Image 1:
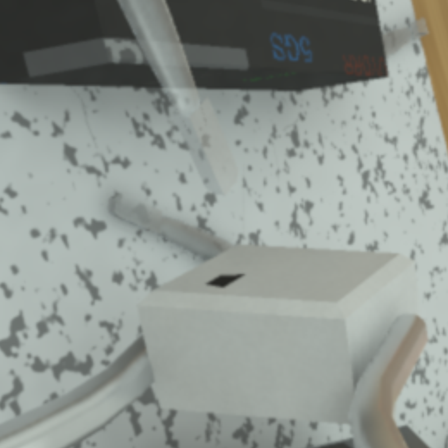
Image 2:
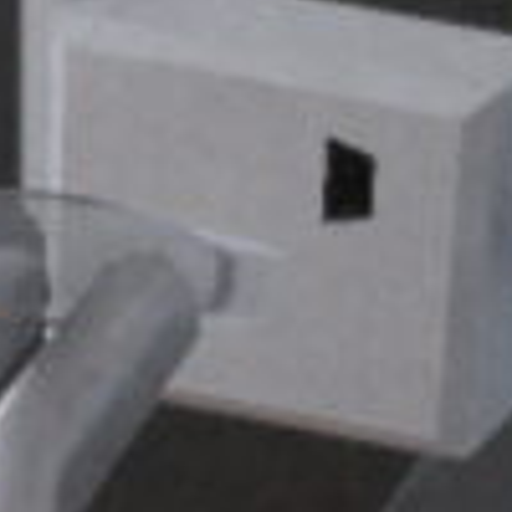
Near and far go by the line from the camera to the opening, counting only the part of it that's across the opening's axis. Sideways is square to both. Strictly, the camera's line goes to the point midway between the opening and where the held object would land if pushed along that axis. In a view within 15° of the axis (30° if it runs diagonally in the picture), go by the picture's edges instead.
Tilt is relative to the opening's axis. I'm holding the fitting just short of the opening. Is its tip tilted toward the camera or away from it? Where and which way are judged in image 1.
Away from the camera.
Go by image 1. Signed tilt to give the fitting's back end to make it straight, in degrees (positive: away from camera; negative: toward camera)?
+14.6°
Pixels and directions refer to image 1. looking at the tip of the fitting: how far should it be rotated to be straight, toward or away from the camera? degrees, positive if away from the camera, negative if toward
-14.6°
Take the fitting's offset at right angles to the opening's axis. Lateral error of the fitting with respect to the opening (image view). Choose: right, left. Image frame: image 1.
Right
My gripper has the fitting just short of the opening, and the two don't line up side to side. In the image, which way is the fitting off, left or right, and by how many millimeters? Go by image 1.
Right, 2.0 mm
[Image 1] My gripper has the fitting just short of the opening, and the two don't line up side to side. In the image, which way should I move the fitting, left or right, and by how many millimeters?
Left, 2.0 mm
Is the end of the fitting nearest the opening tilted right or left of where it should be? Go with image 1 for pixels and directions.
right
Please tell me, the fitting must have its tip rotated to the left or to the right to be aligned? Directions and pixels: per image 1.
To the left.
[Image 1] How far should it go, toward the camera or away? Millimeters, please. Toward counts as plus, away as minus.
+2.7 mm
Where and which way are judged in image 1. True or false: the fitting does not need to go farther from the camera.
True
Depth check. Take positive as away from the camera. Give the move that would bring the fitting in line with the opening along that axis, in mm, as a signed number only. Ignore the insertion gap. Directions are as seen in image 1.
-2.7
